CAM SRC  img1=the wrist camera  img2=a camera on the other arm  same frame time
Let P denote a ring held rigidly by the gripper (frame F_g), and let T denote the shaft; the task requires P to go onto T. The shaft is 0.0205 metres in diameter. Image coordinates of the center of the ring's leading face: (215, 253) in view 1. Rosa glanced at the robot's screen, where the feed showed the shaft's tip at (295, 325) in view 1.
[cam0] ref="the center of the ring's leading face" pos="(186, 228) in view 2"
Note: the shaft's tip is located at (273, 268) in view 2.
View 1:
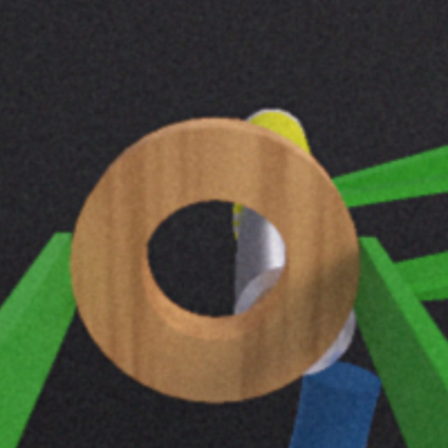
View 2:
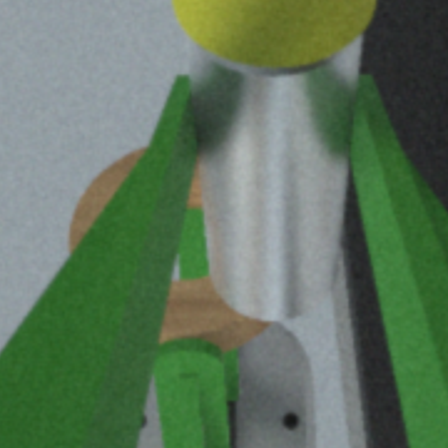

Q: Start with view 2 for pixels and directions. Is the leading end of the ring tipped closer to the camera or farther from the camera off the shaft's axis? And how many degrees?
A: Farther, 1.4°
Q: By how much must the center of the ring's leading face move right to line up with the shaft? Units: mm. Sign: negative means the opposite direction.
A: 14.1
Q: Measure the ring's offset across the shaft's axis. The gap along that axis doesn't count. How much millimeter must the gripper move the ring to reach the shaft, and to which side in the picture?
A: 14.1 mm to the right
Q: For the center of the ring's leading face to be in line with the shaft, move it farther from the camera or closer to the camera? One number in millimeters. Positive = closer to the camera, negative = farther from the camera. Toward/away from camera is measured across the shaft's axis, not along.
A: 14.4
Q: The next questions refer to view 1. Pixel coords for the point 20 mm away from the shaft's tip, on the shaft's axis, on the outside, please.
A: (302, 380)
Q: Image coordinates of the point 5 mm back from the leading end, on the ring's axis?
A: (215, 263)
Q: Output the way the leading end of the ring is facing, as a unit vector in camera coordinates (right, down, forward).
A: [0.00, -0.29, 0.96]
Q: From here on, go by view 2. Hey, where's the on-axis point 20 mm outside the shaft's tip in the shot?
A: (273, 325)
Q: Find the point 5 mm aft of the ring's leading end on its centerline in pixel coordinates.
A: (187, 243)
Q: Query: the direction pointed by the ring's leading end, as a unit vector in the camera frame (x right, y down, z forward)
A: [0.02, -0.66, -0.75]
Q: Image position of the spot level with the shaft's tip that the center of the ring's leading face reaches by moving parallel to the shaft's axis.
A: (182, 200)
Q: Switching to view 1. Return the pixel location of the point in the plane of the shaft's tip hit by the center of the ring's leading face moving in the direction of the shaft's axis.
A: (217, 236)
